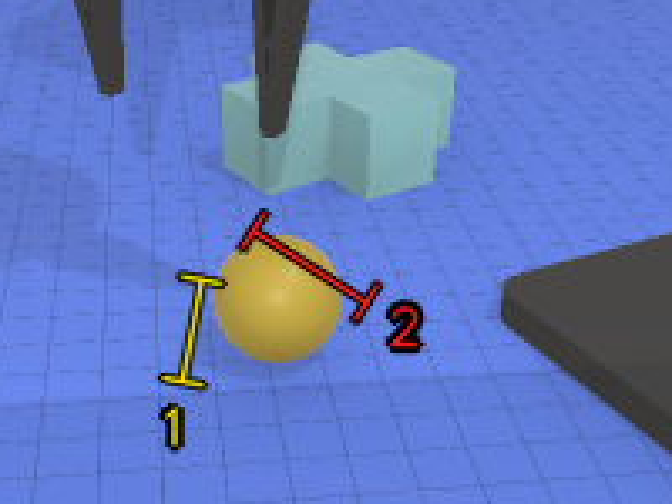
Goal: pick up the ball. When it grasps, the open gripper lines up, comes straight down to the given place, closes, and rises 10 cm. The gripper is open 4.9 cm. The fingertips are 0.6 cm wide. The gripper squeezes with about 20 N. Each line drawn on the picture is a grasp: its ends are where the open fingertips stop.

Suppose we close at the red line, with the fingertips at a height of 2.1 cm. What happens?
It slips out as the fingers close.
